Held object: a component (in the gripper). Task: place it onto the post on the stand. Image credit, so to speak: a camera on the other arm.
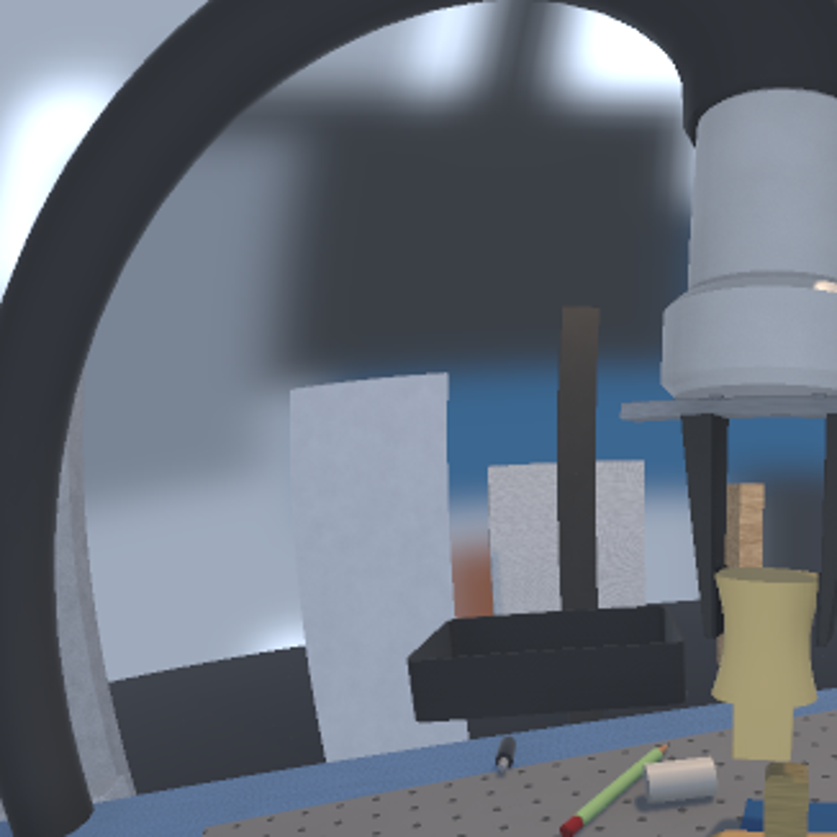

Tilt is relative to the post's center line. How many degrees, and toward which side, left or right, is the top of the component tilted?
2 degrees, right
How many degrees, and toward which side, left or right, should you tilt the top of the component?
2 degrees, left
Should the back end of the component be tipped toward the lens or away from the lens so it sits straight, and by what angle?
Away from the lens, 5°
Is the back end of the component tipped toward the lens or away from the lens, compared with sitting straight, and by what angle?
Toward the lens, 5°
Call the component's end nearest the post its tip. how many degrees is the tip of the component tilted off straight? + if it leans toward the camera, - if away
-5°
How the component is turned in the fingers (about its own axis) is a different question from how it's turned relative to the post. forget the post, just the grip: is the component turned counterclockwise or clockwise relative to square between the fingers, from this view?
counterclockwise
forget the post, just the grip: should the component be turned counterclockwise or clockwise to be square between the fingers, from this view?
clockwise
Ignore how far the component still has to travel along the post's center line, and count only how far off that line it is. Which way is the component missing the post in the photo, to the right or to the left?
It's missing it to the left.
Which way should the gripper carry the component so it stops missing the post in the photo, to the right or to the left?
It should carry it to the right.
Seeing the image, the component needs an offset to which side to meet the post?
The right
